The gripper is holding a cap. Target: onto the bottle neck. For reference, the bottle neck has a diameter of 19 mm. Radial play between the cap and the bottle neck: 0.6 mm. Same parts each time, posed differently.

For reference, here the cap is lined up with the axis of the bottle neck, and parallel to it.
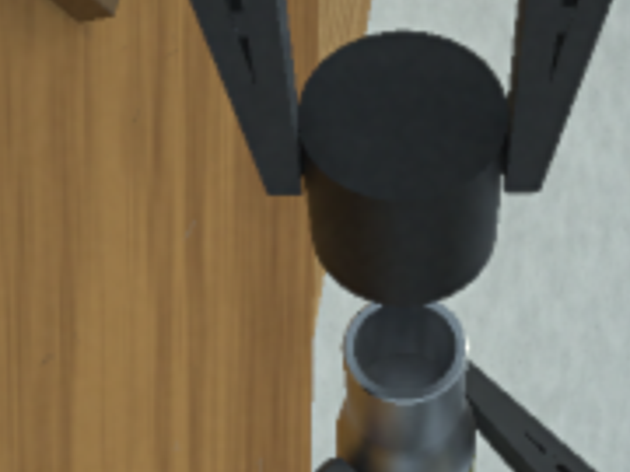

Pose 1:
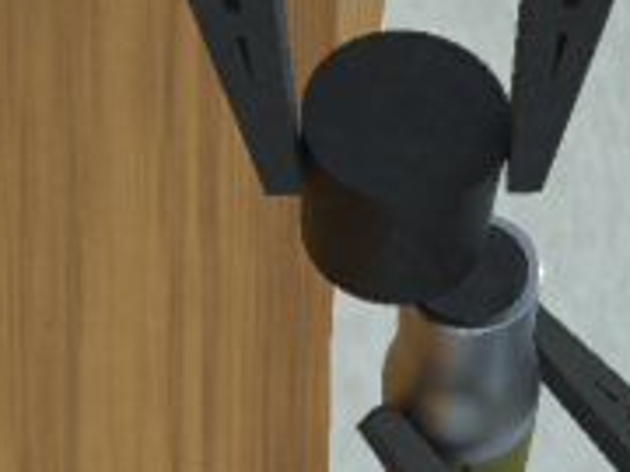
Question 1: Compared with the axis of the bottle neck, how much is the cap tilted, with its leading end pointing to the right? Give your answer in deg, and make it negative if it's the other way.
-5
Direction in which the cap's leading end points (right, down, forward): [-0.08, 0.34, 0.94]

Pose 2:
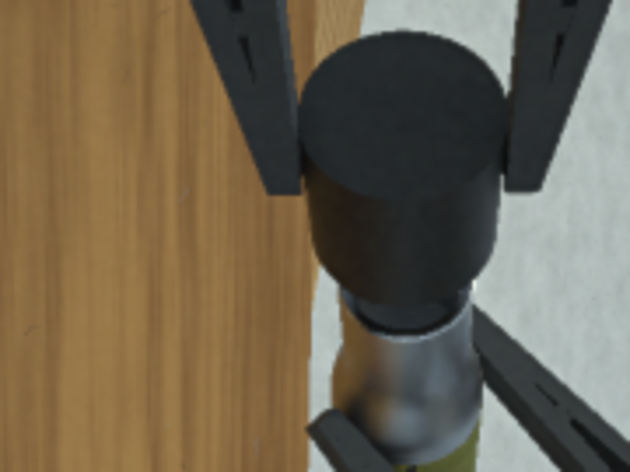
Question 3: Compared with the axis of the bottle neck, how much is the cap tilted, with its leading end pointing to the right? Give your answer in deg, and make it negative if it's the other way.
0
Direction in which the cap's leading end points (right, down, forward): [0.01, 0.37, 0.93]

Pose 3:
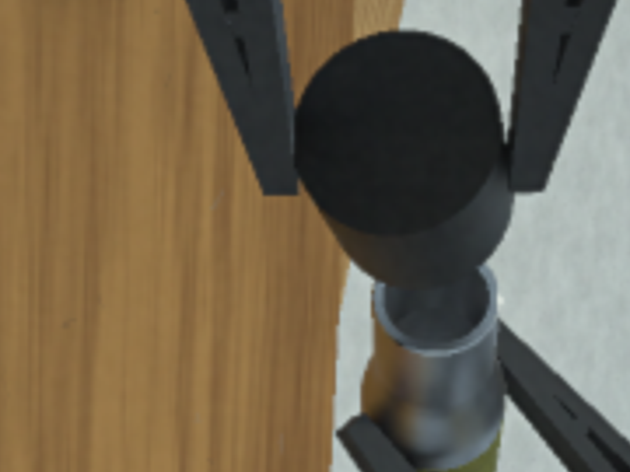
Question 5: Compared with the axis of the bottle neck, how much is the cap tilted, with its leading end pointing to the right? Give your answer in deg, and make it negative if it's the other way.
8
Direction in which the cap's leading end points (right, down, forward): [0.15, 0.08, 0.99]

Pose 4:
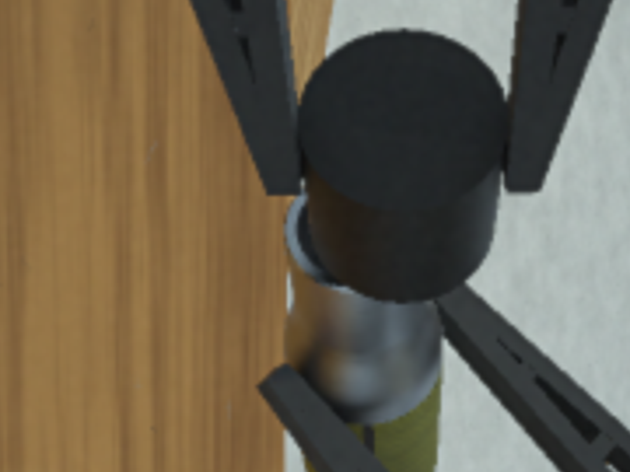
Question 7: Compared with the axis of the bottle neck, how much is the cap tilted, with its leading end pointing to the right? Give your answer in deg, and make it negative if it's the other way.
0
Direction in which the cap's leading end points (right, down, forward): [0.00, 0.29, 0.96]

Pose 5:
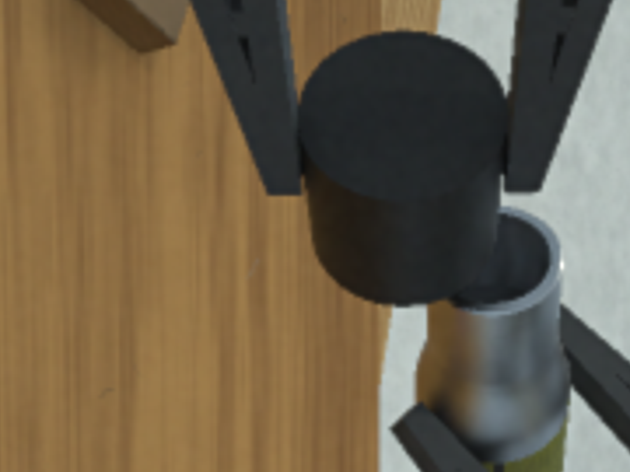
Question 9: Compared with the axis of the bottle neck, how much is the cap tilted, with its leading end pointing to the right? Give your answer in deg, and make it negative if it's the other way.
-3
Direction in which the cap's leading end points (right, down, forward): [0.01, 0.37, 0.93]

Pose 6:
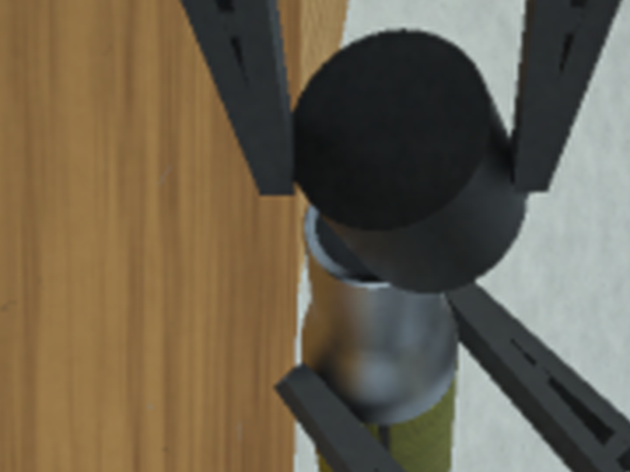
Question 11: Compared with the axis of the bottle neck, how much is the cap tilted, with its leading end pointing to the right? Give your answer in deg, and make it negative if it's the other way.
16
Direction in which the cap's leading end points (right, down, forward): [0.28, 0.14, 0.95]
